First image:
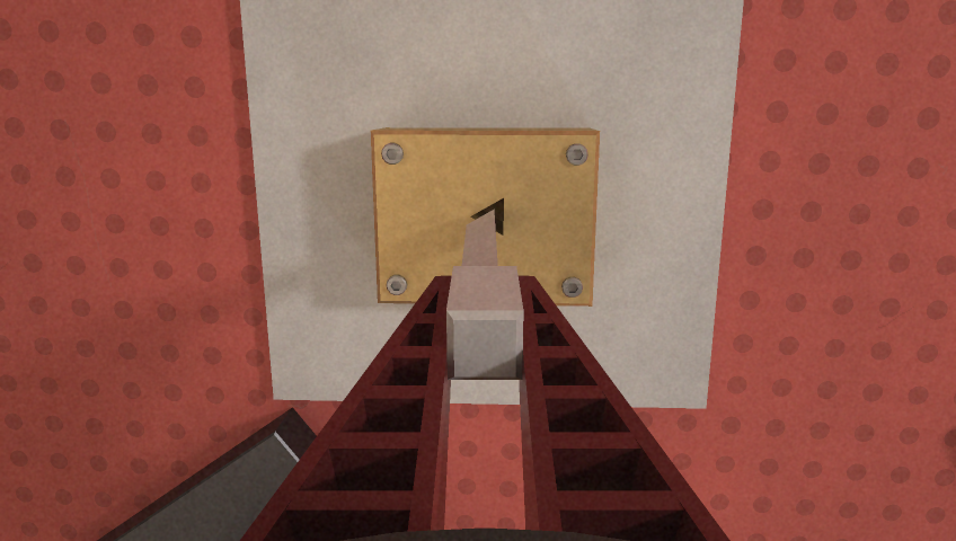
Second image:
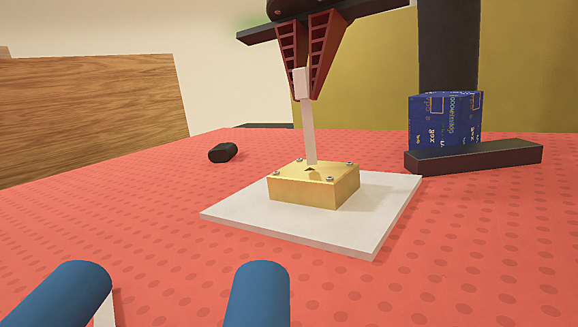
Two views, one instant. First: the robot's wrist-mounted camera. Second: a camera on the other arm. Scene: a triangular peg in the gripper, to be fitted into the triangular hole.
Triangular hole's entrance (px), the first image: x=492, y=216
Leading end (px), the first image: x=484, y=224
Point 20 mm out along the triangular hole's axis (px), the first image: x=489, y=232
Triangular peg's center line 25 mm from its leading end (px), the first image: x=484, y=254
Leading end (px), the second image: x=312, y=164
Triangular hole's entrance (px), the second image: x=309, y=169
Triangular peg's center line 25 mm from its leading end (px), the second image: x=308, y=131
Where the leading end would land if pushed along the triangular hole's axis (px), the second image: x=312, y=169
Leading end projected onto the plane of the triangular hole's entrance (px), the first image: x=485, y=222
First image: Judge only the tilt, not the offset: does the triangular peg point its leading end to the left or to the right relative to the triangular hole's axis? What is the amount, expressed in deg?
2° left
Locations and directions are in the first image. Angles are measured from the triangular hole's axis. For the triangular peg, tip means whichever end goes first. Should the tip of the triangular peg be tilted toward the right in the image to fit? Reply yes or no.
yes
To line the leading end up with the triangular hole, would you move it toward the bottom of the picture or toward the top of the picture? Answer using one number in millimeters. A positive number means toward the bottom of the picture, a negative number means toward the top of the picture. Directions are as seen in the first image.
-1.3
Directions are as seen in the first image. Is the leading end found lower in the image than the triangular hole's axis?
Yes
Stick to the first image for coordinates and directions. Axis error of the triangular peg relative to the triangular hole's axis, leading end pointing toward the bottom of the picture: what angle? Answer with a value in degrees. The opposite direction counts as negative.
-3
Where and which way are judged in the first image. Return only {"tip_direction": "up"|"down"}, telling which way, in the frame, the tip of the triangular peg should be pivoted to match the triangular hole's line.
{"tip_direction": "down"}
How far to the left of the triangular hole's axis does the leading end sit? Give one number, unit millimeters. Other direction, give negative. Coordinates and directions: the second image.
-2.2
